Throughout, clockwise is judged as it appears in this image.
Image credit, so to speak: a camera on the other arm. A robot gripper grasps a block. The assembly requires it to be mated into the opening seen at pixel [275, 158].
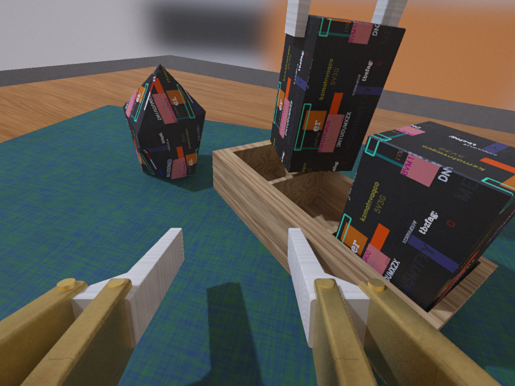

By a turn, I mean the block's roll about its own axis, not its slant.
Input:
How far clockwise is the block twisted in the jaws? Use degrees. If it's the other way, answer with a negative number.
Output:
0
